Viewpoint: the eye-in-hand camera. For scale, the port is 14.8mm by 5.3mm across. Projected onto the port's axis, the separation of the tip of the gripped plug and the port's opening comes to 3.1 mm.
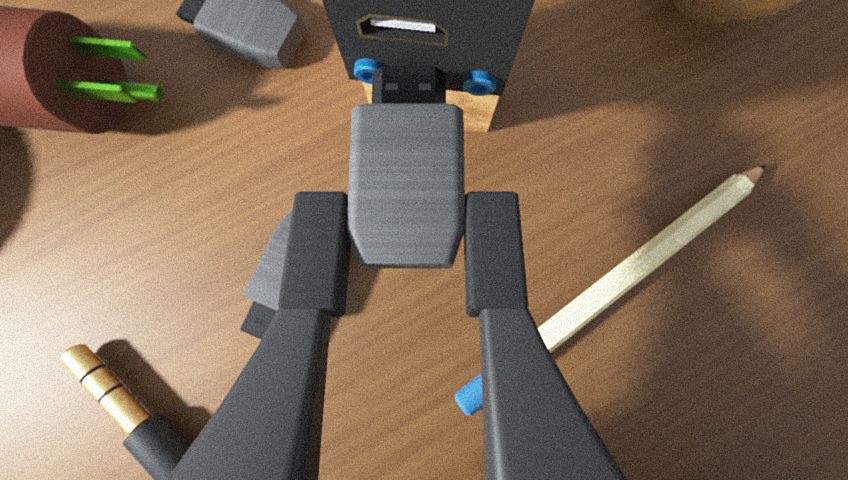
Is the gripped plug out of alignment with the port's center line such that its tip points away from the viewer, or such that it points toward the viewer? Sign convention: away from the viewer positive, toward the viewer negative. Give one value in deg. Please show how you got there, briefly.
If it were straight, the gripped plug would be seen about 60° from end-on
It's seen about 58° from end-on
Its rear end leans 60 - 58 = 2° toward the viewer, so its tip points away from the viewer
Answer: 2
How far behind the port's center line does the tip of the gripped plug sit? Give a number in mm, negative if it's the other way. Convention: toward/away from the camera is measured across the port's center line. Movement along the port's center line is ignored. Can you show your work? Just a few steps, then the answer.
Tip at [409, 72], port at [402, 29]
Gap along the axis ≈ 3.1 mm
Pushed straight in, it lands at [411, 58]
Its miss has a component of 26.0 px away from the viewer
Scale that way ≈ 3.29 px/mm
Offset = 26.0 / 3.29 = 7.9 mm
Answer: 7.9
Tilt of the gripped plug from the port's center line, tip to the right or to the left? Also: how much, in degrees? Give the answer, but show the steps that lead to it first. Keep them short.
Tip at [409, 72]
30 mm back along its center line: [407, 226]
If it were straight, that would be at [388, 225]
The difference has a component of 18.3 px to the right
At about 5.65 px/mm, that's 18.3 / 5.65 = 3.2 mm
Its rear end leans asin(3.2 / 30) = 6° that way, so its tip points to the left
Answer: left, 6 degrees
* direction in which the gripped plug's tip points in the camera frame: [0.00, -0.98, 0.19]
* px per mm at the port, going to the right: 5.8
